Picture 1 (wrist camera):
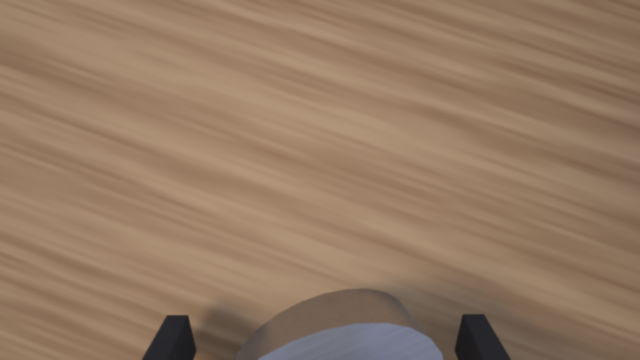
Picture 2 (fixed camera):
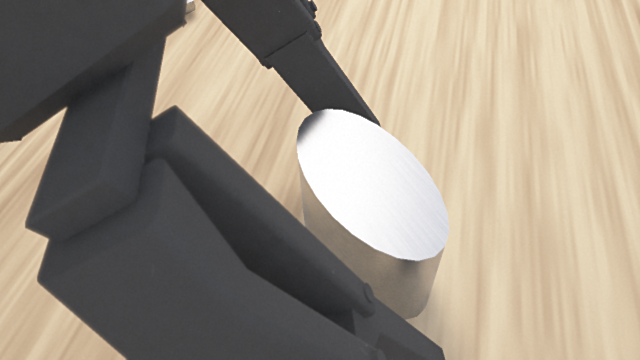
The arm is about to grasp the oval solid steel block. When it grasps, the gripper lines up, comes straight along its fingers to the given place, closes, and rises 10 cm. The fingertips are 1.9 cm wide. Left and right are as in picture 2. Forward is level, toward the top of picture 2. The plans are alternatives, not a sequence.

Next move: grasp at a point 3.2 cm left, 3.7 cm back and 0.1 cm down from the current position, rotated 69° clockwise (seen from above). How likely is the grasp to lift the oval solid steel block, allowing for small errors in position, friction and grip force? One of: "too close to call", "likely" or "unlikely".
unlikely

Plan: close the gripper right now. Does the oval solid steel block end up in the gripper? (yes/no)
yes

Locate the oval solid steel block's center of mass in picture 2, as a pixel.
(364, 210)

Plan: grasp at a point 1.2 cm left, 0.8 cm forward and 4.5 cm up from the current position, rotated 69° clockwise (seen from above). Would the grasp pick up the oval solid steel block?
No

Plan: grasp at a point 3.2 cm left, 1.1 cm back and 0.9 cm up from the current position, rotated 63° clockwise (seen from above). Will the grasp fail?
No.

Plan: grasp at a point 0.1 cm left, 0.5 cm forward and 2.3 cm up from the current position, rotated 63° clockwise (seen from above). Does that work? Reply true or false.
true
